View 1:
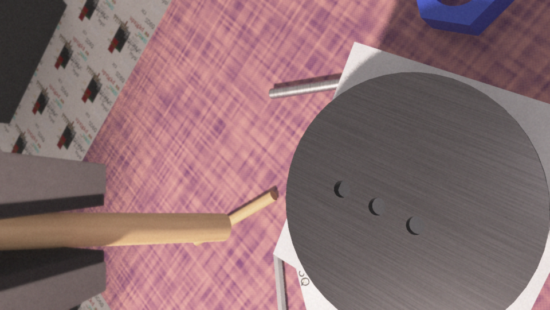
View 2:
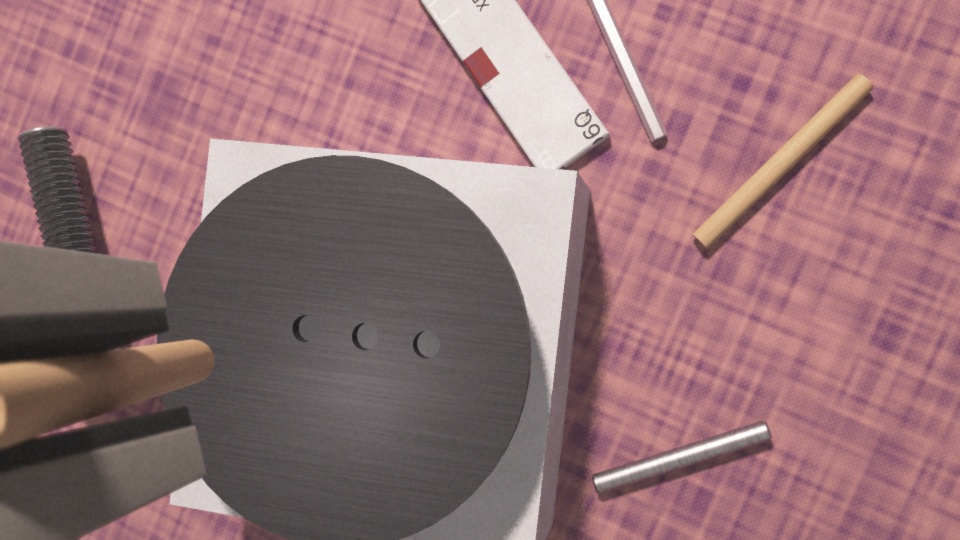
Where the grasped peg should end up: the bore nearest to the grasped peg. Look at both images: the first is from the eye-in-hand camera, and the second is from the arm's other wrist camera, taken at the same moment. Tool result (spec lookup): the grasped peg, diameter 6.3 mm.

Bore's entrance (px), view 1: x=376, y=206
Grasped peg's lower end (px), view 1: x=223, y=227
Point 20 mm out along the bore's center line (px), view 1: x=355, y=209
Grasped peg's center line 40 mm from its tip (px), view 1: x=40, y=230
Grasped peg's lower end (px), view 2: x=192, y=361
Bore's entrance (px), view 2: x=364, y=336
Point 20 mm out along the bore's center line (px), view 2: x=335, y=341
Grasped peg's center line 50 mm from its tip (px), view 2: x=48, y=394
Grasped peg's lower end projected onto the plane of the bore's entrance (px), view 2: x=379, y=331
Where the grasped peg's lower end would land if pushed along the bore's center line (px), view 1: x=366, y=206

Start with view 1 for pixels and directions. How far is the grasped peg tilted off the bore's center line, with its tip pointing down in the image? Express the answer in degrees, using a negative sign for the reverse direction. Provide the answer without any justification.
6

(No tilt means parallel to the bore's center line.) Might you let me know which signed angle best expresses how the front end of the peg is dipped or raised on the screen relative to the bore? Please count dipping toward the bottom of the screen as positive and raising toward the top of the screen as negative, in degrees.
+6°

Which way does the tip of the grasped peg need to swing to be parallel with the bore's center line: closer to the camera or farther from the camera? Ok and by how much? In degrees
Farther, 15°

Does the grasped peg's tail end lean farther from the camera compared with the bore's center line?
Yes

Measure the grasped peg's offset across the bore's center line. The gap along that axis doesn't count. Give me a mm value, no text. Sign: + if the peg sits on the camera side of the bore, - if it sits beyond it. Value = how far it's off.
-4.0

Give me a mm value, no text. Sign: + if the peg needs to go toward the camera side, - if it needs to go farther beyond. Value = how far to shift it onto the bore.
4.0

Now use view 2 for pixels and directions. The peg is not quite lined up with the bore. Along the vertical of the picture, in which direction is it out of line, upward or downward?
Upward

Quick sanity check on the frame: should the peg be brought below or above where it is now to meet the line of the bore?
Below
